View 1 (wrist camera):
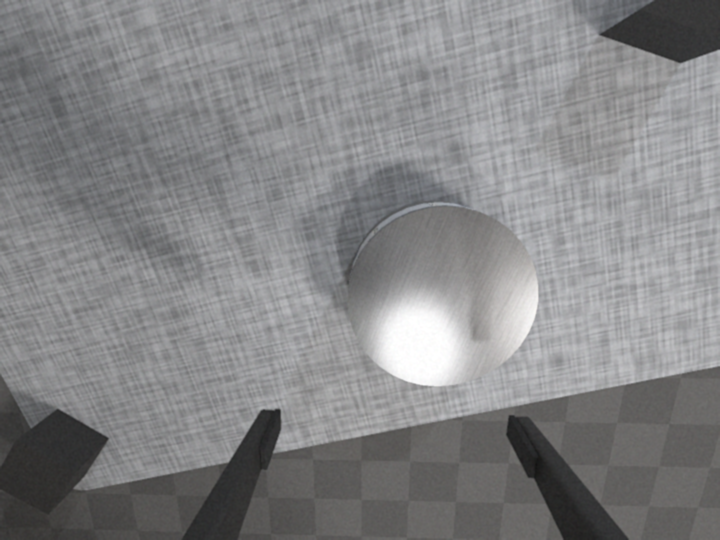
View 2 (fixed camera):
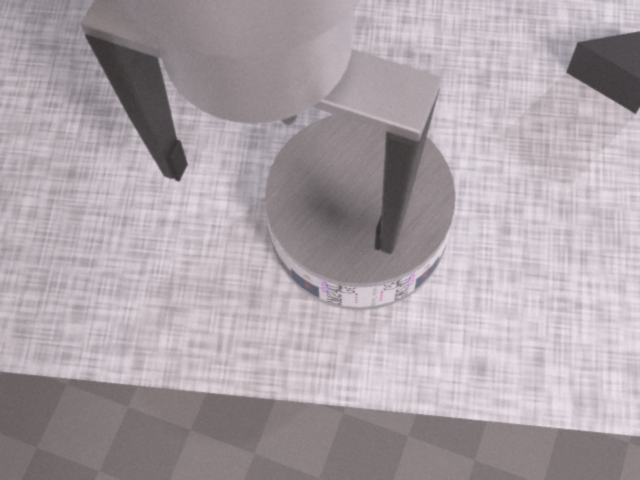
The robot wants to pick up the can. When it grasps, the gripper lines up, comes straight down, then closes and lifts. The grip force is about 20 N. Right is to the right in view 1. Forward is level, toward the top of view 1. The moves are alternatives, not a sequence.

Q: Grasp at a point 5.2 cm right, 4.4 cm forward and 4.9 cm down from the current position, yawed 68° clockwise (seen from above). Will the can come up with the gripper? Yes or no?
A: No

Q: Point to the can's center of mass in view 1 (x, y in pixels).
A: (435, 290)

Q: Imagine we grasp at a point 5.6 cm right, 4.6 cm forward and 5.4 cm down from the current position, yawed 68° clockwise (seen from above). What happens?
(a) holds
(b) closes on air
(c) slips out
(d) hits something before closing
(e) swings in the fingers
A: c
